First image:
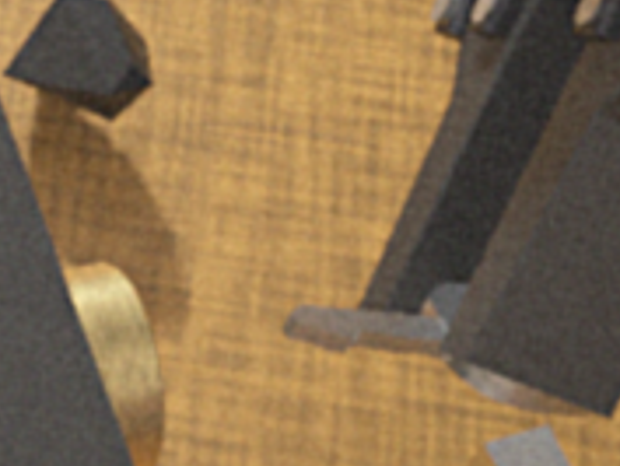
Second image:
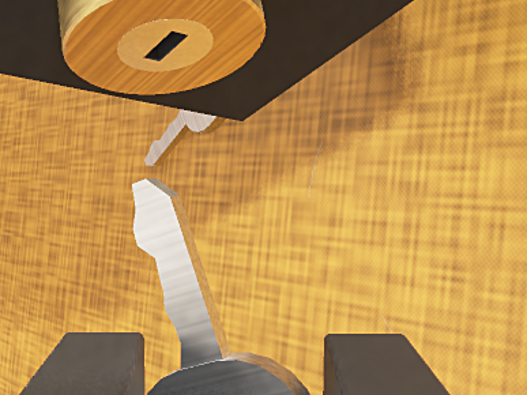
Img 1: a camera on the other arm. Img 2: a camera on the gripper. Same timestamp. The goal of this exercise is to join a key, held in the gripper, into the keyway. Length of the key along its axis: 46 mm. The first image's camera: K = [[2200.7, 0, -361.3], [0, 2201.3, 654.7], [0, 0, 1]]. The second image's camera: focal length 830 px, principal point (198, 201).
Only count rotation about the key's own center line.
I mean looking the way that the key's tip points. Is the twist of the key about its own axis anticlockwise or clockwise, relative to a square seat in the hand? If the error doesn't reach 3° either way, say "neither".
anticlockwise
